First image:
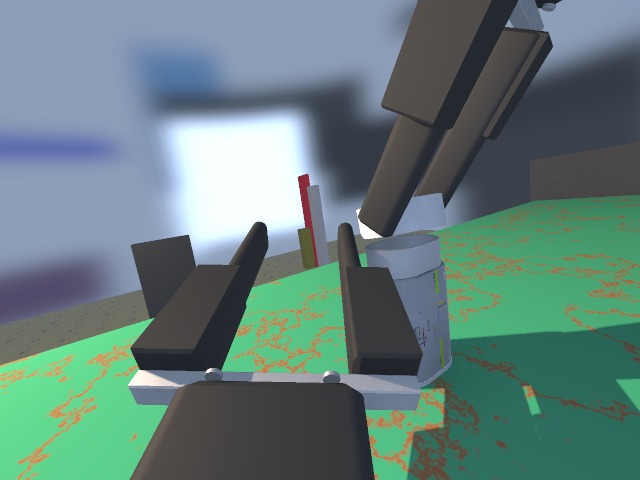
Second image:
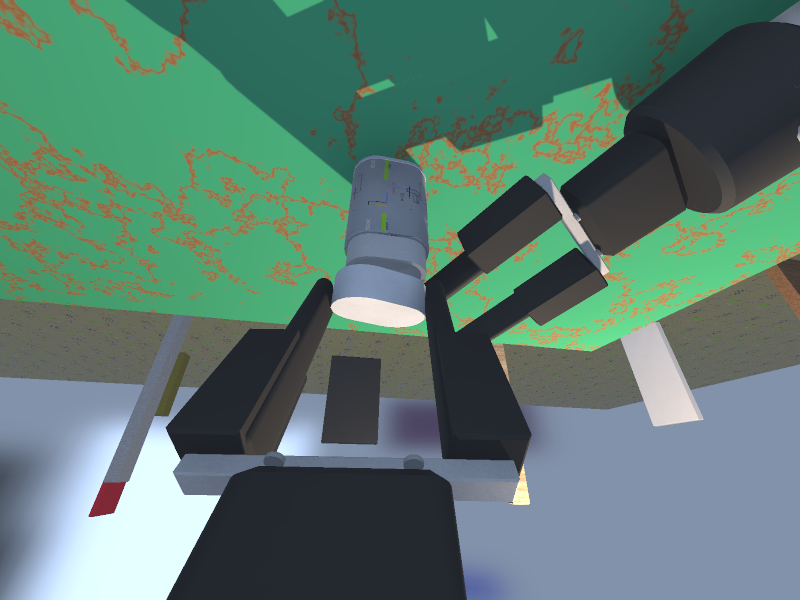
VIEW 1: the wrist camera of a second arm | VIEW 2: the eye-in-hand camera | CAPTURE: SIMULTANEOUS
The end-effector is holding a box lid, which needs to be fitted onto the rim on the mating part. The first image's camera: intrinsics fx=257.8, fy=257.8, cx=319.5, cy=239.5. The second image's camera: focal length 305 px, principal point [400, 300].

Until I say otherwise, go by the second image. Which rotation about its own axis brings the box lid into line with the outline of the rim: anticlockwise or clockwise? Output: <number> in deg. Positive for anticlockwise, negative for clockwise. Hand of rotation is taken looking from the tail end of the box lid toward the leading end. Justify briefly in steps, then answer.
Across its leading end, its midline runs from [337, 272] to [420, 294]
Matched to the rim, that would run from [335, 277] to [424, 290]
So it's rolled about 15° clockwise
So: 15
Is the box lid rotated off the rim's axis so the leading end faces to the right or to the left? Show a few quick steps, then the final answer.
Leading end at [381, 283]
10 mm back along its center line: [379, 299]
If it were straight, that would be at [380, 298]
The difference has a component of 0.7 px to the left
At about 1.72 px/mm, that's 0.7 / 1.72 = 0.4 mm
Its tail end leans asin(0.4 / 10) = 2° that way, so its leading end points to the right
So: Right
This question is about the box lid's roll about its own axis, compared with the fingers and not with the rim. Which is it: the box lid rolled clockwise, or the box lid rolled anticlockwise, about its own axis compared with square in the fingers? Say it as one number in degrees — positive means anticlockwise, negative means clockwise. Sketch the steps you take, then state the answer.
Across its leading end, its midline runs from [337, 272] to [420, 294]
Square in the fingers, that would run from [336, 281] to [426, 286]
So it's rolled about 27° clockwise
So: -27
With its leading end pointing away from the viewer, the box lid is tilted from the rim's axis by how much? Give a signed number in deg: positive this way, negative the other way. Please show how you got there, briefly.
If it were straight, the box lid would be seen about 57° from end-on
It's seen about 64° from end-on
Its tail end leans 64 - 57 = 7° away from the viewer, so its leading end points toward the viewer
So: -7
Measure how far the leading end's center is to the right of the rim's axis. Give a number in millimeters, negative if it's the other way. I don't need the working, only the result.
-2.5
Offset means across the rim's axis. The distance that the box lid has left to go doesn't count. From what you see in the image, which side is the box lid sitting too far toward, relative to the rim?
The left
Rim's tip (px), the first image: [401, 241]
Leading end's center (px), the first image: [403, 231]
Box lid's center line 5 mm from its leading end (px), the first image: [401, 223]
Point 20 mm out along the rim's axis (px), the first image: [399, 210]
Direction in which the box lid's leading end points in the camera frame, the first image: [0.19, 0.98, 0.03]
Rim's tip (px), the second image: [385, 275]
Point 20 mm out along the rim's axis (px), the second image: [384, 304]
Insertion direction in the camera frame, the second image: [0.01, -0.87, 0.50]
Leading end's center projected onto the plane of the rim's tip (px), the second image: [381, 275]
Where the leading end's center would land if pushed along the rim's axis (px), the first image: [404, 240]
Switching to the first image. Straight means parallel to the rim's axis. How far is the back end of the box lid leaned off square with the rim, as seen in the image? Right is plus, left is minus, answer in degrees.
-5°
